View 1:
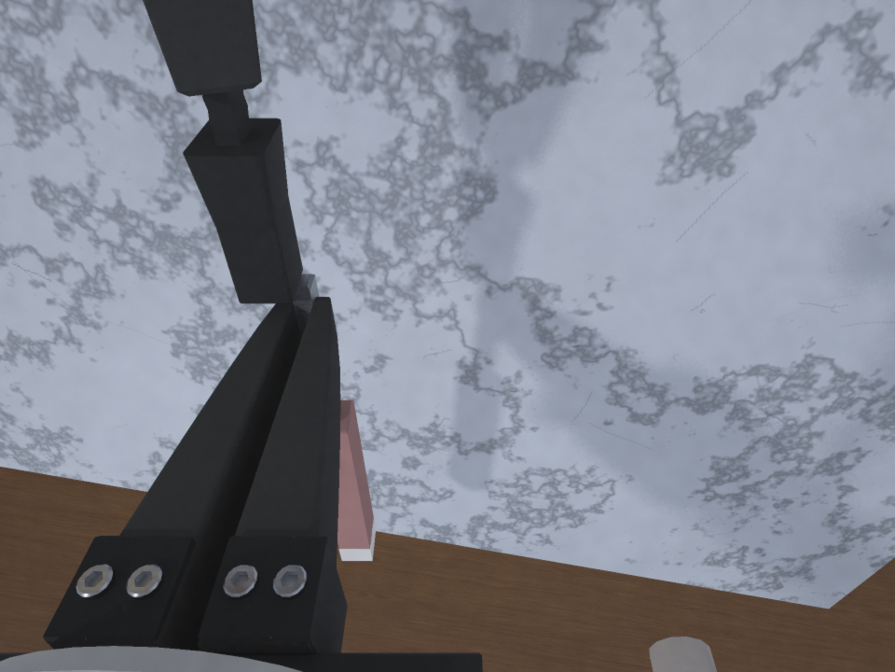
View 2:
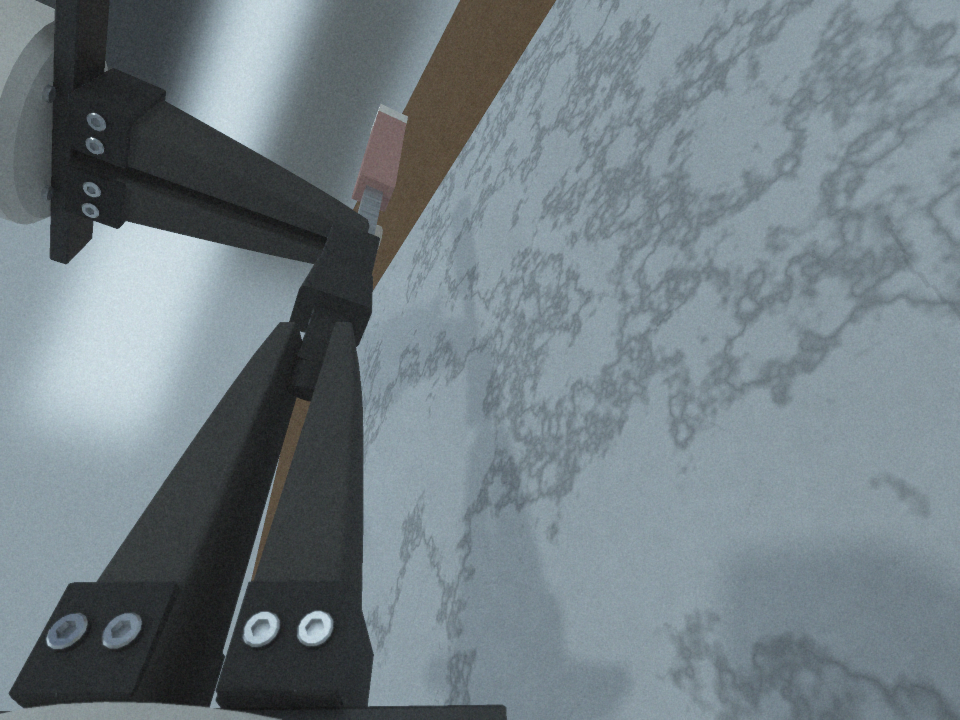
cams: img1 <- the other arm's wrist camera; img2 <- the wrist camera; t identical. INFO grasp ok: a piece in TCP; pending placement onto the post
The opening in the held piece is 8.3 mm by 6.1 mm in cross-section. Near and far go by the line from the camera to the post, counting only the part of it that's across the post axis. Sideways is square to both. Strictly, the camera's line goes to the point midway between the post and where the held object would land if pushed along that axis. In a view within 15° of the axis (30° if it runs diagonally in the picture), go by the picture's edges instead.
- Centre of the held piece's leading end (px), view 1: (272, 285)
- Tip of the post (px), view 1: (302, 280)
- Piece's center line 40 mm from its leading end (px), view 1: (237, 144)
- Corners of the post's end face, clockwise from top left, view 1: (297, 273), (311, 273), (306, 286), (293, 286)
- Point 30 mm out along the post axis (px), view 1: (280, 180)
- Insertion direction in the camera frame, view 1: [0.00, 0.76, 0.65]
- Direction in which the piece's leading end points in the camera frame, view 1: [-0.02, 0.75, 0.67]
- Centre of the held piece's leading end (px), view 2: (351, 245)
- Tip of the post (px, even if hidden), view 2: (356, 264)
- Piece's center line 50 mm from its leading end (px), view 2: (324, 335)
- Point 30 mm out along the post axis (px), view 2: (344, 313)
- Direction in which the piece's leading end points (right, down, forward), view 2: [-0.02, -0.65, 0.76]
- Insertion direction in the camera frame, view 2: [-0.04, -0.65, 0.76]
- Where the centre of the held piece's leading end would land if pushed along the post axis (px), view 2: (352, 244)
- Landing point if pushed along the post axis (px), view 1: (273, 288)
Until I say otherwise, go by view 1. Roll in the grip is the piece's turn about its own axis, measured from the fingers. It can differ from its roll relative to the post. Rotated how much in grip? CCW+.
-23.9°
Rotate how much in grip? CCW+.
+23.9°
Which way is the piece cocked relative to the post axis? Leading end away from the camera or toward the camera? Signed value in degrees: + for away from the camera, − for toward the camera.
1.3
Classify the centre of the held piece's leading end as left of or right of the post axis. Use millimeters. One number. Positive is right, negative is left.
-8
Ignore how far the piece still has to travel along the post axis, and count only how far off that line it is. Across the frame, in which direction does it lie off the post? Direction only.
left
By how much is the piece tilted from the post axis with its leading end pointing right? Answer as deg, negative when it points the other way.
-0.5
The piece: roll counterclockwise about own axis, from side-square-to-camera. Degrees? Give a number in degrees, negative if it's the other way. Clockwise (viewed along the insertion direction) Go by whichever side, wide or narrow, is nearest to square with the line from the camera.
-20.0
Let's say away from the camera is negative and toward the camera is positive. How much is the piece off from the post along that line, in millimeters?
+1 mm
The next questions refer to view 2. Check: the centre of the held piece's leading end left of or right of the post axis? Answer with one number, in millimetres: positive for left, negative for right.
3
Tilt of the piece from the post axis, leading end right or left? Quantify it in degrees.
Right, 1.2°
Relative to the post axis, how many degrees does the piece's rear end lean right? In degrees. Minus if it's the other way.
-1.2
